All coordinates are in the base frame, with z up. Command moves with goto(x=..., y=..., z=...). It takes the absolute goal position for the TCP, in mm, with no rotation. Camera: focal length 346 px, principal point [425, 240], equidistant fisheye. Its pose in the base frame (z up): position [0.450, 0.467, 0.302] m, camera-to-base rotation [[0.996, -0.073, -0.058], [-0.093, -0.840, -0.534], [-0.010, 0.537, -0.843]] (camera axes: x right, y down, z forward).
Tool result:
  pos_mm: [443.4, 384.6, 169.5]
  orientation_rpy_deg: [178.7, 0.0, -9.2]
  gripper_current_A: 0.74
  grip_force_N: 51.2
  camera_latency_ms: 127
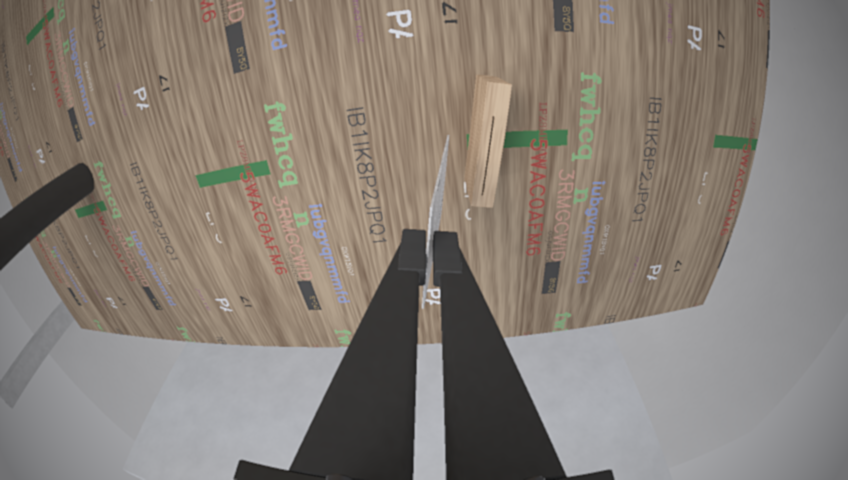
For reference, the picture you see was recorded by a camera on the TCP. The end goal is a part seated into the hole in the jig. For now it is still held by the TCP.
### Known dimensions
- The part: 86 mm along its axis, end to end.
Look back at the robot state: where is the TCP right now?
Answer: [443.4, 384.6, 169.5]
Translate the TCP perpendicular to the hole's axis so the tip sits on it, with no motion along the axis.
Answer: goto(x=472.2, y=391.8, z=169.5)
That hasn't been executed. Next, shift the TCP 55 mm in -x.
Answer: goto(x=388.4, y=384.6, z=169.5)
